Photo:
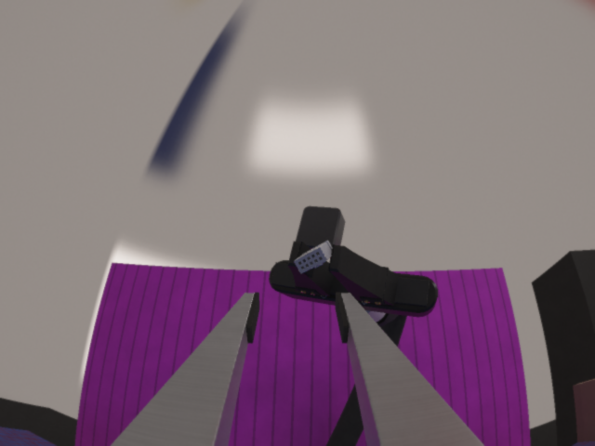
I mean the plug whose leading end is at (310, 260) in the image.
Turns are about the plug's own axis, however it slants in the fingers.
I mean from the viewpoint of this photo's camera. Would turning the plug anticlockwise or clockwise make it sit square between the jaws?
Clockwise
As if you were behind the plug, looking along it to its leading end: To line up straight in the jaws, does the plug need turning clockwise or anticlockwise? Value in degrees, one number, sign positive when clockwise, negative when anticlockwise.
-32
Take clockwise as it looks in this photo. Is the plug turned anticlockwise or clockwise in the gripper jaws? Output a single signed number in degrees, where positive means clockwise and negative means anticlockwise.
-32
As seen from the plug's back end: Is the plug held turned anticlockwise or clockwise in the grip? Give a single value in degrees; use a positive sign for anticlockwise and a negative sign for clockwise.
-32
